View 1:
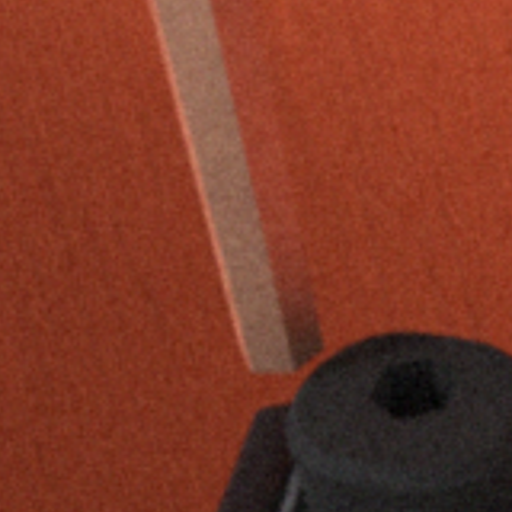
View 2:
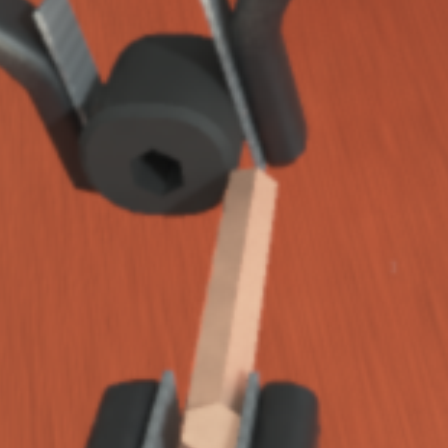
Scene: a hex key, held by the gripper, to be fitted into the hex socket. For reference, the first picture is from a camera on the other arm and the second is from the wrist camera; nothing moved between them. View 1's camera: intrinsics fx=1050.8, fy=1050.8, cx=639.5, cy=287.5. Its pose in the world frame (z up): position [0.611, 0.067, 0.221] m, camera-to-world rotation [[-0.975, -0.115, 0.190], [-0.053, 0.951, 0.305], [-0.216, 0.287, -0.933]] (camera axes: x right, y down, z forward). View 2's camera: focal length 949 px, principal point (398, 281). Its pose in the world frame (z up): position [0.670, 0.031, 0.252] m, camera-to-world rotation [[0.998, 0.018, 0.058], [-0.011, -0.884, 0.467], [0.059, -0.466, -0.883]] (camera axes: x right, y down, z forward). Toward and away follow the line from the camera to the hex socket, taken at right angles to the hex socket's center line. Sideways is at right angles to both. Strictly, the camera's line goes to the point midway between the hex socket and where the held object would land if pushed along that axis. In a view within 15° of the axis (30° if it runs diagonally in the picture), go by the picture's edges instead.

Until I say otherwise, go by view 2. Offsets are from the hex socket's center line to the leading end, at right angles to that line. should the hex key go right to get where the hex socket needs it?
no

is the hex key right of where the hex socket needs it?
yes

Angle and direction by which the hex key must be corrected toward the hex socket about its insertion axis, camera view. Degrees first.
18° counterclockwise

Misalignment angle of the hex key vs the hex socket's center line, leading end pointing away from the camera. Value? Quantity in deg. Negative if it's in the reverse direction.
-4

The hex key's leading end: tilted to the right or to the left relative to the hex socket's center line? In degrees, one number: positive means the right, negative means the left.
-2

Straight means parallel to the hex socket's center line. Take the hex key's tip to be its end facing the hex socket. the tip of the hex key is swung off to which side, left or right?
left
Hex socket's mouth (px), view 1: (414, 387)
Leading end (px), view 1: (283, 353)
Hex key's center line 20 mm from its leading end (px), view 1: (234, 144)
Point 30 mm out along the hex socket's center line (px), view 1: (355, 59)
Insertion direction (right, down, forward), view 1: [-0.01, 0.78, 0.63]
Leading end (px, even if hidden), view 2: (251, 185)
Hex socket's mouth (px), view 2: (157, 173)
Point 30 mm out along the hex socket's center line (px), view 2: (102, 329)
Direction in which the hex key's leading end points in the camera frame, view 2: [-0.01, -0.71, 0.71]
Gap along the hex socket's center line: 0.4 mm
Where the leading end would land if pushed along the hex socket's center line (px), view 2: (251, 183)
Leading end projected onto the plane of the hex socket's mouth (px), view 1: (284, 356)

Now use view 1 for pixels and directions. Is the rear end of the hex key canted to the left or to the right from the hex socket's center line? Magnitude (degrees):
2° right
